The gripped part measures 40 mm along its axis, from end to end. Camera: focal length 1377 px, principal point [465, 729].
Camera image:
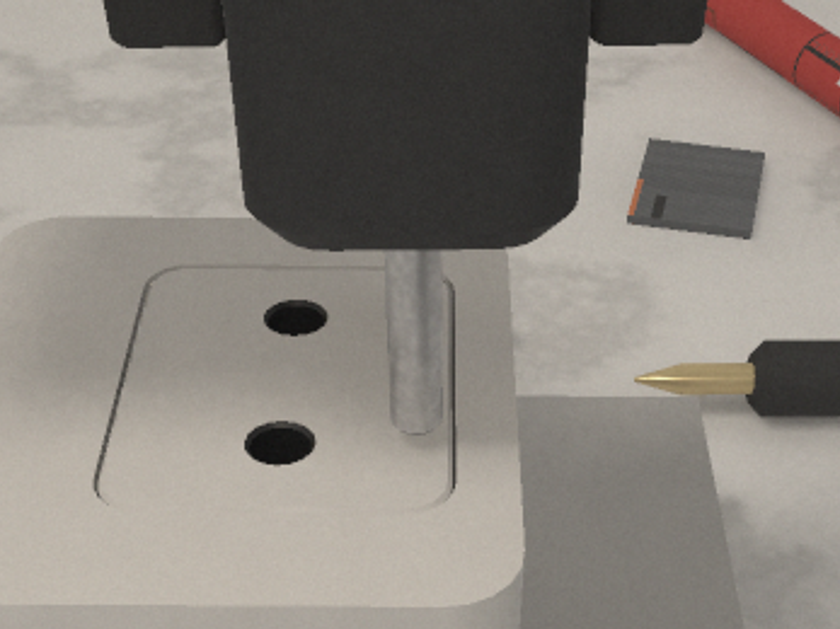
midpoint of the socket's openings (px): [288, 376]
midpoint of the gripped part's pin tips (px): [415, 364]
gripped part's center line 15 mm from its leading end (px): [411, 201]
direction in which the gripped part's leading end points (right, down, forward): [-0.01, 0.70, 0.71]

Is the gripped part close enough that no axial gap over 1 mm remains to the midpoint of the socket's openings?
yes
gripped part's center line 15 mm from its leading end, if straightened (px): [413, 206]
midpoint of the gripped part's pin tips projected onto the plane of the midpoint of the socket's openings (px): [415, 372]

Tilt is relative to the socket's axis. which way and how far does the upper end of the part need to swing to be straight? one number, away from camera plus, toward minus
-4°

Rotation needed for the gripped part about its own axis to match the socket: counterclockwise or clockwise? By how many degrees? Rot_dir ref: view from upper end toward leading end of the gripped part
1° clockwise

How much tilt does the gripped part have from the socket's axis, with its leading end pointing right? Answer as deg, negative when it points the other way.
0

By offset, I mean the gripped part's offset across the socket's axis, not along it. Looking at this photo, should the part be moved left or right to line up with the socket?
It should be moved left.
